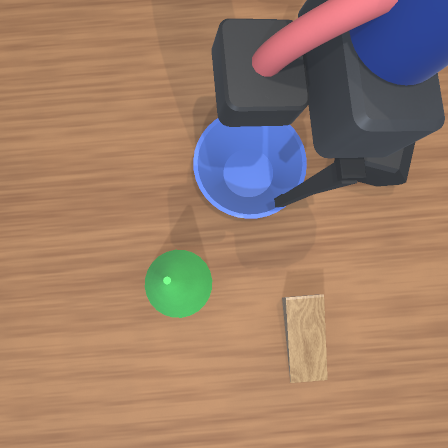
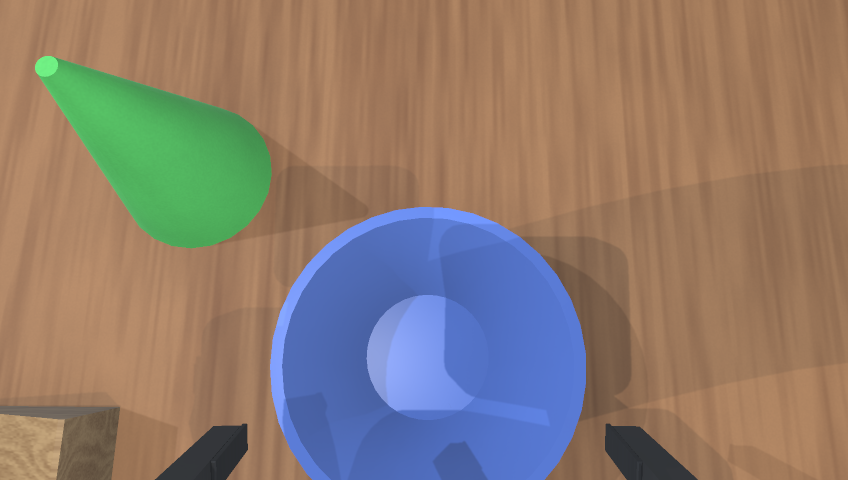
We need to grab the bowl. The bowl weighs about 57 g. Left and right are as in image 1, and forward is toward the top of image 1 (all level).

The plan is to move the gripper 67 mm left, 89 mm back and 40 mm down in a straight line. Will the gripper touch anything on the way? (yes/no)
no
